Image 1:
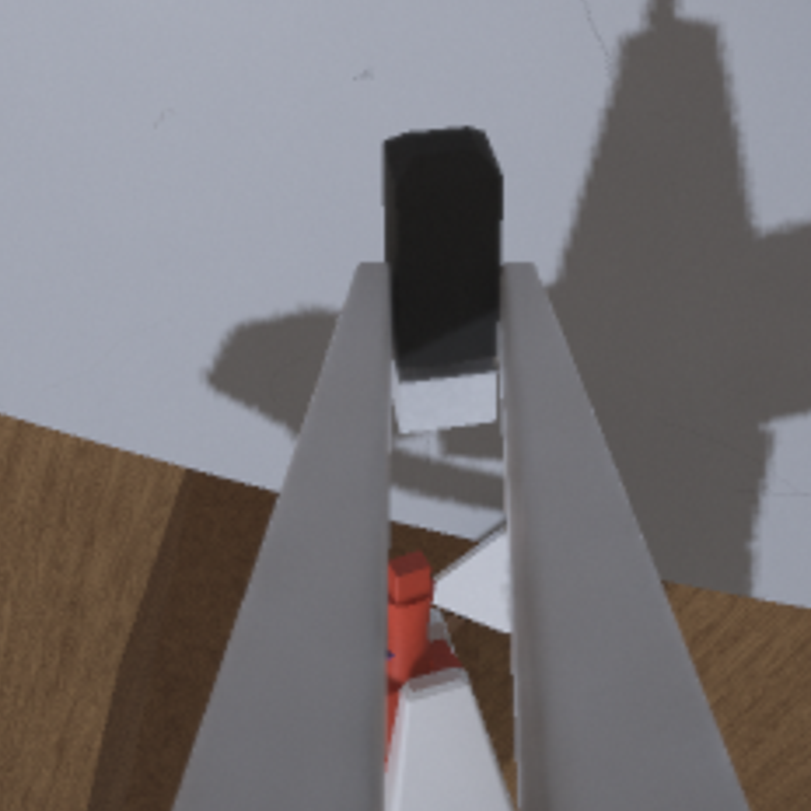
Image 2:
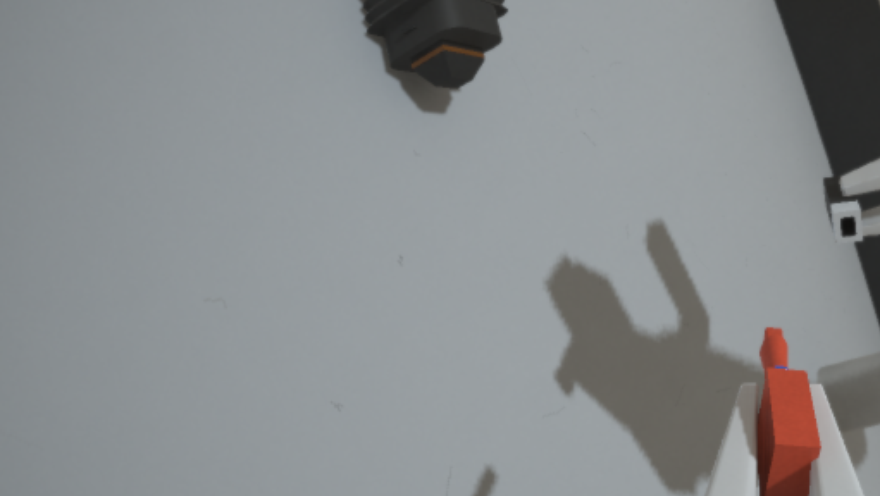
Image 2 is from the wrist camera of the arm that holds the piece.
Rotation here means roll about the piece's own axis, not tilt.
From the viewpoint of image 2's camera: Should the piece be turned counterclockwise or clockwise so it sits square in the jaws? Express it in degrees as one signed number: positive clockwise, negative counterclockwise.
-8.4
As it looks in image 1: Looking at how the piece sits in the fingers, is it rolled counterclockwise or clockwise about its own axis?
counterclockwise
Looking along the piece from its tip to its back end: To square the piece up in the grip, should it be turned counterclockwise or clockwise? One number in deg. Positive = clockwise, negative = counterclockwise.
8.4
